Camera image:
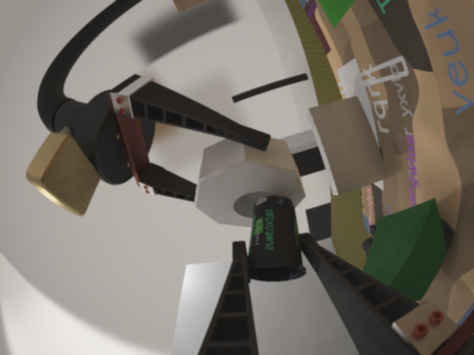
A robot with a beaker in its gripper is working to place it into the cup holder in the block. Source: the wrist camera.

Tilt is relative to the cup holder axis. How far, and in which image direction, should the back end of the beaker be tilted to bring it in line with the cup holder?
6° to the right
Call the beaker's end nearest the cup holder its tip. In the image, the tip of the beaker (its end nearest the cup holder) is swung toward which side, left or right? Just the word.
right
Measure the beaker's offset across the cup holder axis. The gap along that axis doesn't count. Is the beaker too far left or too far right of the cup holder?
right
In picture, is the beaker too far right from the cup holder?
Yes
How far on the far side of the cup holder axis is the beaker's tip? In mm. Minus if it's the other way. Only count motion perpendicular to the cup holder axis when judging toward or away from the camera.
-1.7
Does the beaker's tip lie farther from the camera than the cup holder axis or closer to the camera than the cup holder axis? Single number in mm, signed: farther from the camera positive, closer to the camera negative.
-1.7
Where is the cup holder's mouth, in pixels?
(258, 206)
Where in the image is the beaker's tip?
(274, 208)
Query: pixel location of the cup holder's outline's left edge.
(233, 209)
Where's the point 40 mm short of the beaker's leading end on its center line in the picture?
(274, 263)
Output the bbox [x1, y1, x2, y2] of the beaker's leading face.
[254, 195, 294, 218]
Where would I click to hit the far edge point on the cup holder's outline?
(260, 217)
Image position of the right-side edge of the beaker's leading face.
(294, 206)
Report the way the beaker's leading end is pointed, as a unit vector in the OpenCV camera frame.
[0.10, -0.72, 0.69]
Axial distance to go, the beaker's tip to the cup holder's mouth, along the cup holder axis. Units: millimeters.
4.3 mm
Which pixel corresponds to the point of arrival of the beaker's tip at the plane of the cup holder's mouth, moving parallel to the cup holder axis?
(273, 202)
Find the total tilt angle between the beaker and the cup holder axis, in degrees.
7°
